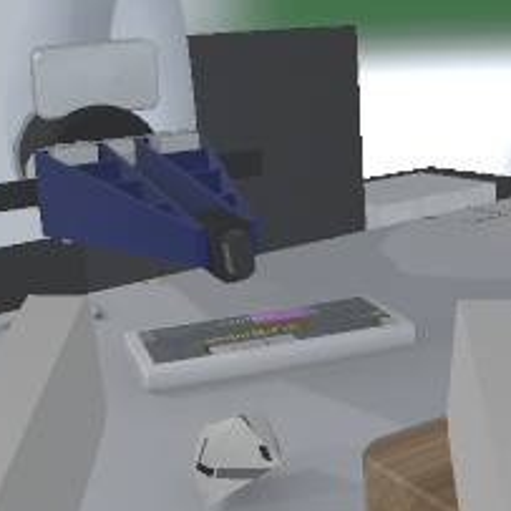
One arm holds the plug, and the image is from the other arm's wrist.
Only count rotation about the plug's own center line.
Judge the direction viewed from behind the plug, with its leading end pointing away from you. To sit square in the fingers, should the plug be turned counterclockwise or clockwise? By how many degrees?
7° counterclockwise
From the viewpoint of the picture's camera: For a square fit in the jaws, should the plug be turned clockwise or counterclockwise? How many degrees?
7° clockwise
